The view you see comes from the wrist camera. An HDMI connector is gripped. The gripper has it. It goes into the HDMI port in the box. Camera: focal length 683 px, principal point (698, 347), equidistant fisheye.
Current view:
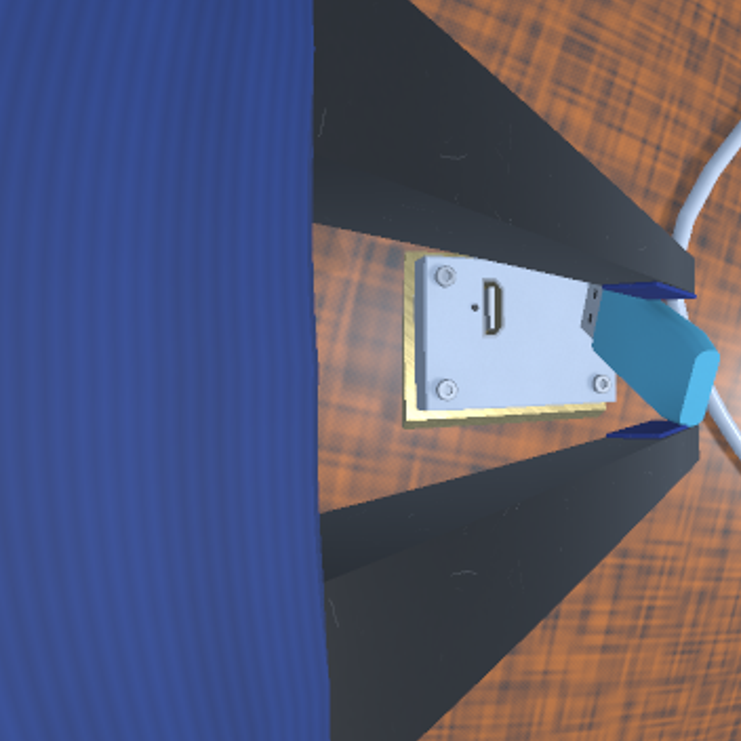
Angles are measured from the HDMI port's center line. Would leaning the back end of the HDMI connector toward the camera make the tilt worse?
Yes
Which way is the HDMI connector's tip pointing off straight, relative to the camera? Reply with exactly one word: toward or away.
away
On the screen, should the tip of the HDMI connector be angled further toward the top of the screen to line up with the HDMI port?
No
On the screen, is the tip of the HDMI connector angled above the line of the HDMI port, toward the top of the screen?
Yes
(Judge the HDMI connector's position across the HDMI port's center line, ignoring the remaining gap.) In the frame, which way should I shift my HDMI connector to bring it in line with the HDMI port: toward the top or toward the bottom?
top
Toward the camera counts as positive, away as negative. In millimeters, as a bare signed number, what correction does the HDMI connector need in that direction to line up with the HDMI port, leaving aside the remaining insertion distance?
13.3
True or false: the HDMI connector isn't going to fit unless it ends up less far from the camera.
True
